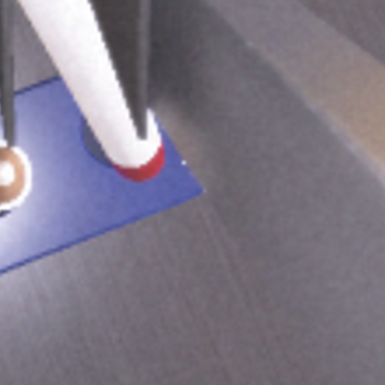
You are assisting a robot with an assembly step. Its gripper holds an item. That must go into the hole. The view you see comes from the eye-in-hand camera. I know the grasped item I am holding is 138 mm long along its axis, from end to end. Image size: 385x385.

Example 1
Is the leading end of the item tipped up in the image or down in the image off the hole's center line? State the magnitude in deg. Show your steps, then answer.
Leading end at (138, 155)
50 mm back along its center line: (104, 84)
If it were straight, that would be at (185, 146)
The difference has a component of 63.5 px up in the image
At about 5.53 px/mm, that's 63.5 / 5.53 = 11.5 mm
Its tail end leans asin(11.5 / 50) = 13° that way, so its leading end points down in the image
Answer: 13 deg down

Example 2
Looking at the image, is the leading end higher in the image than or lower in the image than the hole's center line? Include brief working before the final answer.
Leading end at (138, 155), hole at (117, 129)
Gap along the axis ≈ 23.6 mm
Pushed straight in, it lands at (122, 158)
Its miss has a component of 29.0 px down in the image
Scale that way ≈ 4.09 px/mm
Offset = 29.0 / 4.09 = 7.1 mm
Answer: lower

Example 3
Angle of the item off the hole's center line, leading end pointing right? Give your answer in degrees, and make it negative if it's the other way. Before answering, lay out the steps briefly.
Leading end at (138, 155)
50 mm back along its center line: (104, 84)
If it were straight, that would be at (185, 146)
The difference has a component of 74.8 px left
At about 5.39 px/mm, that's 74.8 / 5.39 = 13.9 mm
Its tail end leans asin(13.9 / 50) = 16° that way, so its leading end points right
Answer: 16

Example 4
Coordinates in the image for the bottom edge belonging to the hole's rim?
(119, 166)

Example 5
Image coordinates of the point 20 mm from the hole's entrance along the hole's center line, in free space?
(130, 124)

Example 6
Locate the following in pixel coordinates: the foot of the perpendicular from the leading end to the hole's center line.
(133, 123)
